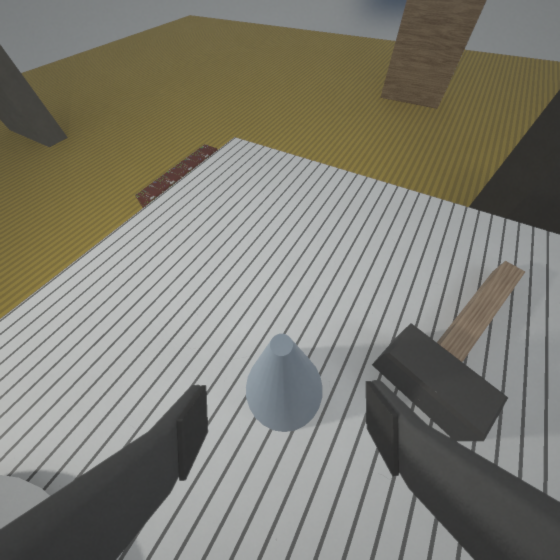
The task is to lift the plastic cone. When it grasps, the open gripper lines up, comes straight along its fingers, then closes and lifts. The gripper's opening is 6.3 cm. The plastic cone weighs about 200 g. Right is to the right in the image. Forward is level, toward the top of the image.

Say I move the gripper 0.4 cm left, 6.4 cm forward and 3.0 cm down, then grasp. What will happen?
The fingers miss it, and close on air.
